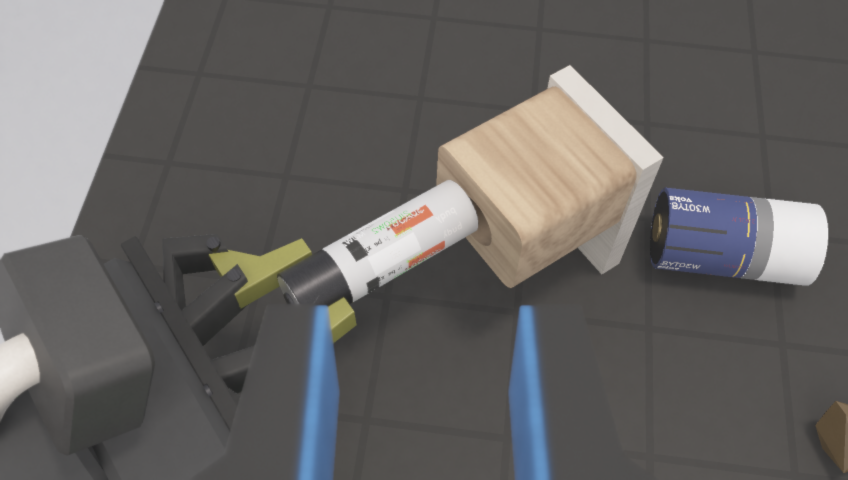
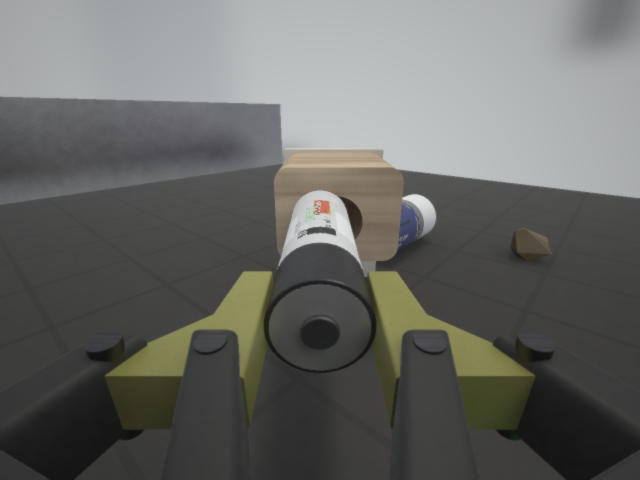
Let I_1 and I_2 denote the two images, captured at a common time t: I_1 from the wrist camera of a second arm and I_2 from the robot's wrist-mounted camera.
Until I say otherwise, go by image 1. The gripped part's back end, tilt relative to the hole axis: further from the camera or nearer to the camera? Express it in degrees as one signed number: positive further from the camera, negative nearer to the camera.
0
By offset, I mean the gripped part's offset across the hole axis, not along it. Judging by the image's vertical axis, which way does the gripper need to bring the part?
Down
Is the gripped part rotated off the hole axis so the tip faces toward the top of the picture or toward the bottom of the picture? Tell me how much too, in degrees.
0 degrees
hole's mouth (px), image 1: x=473, y=219
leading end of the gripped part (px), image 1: x=461, y=205
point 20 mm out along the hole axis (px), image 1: x=428, y=246
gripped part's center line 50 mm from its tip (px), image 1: x=343, y=272
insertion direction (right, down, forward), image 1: [0.83, -0.47, 0.31]
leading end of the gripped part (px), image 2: x=319, y=217
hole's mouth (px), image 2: x=335, y=222
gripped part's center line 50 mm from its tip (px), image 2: x=319, y=278
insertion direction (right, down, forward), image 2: [0.00, -0.36, 0.93]
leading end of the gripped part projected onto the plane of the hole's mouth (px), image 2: x=319, y=216
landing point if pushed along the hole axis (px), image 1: x=464, y=204
